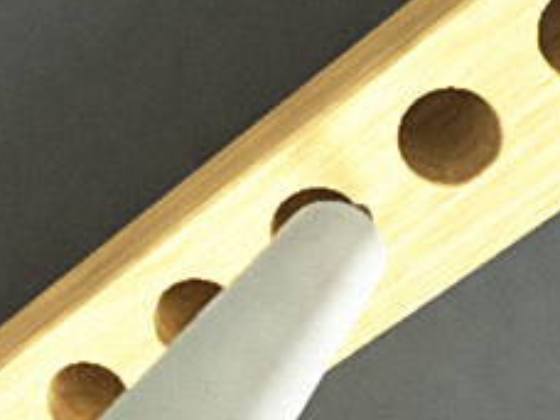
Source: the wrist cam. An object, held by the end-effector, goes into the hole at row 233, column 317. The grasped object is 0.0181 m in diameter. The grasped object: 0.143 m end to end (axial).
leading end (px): (366, 206)
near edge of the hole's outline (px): (310, 187)
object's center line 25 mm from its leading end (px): (336, 245)
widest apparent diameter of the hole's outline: 97 px
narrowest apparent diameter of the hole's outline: 90 px
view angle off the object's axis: 20°
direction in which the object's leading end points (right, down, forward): [0.42, -0.25, 0.87]
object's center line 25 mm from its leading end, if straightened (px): (375, 247)
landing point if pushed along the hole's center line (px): (365, 203)

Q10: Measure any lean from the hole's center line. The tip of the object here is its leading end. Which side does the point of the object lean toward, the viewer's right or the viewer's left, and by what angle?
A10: The viewer's right, 15°

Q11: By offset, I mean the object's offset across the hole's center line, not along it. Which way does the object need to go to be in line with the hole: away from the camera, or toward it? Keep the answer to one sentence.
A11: It needs to go away from the camera.
